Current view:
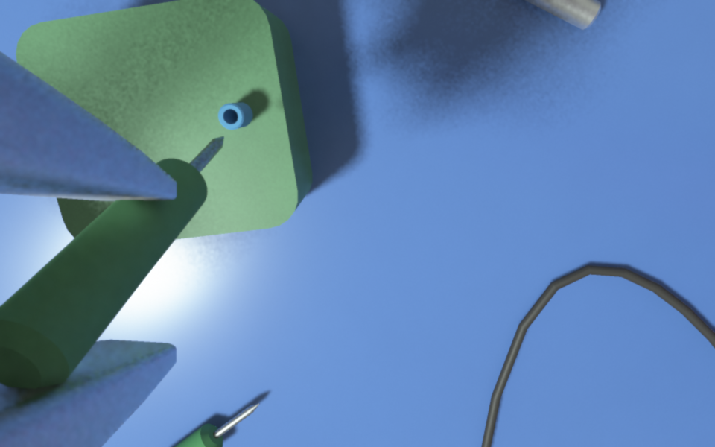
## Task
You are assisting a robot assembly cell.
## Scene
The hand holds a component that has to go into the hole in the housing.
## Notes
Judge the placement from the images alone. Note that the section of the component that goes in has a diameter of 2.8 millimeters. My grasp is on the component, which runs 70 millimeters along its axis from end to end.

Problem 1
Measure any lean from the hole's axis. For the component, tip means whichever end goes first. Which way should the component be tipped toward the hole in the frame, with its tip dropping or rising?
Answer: dropping
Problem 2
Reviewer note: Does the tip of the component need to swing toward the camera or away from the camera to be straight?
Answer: The tip needs to swing 9° away from the camera.
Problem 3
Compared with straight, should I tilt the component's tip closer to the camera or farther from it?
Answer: Farther from the camera.
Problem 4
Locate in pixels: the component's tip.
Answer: (223, 136)
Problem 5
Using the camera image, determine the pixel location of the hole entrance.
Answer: (230, 116)
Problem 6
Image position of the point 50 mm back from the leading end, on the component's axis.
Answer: (105, 265)
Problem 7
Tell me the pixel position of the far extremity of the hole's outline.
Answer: (223, 118)
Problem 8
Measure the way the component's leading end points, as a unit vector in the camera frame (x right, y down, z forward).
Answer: [0.12, -0.53, 0.84]
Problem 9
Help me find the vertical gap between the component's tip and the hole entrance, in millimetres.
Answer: 8.7 mm
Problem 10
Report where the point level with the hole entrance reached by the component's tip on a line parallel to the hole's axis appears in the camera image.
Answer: (233, 133)
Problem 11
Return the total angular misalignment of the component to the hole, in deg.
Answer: 18°
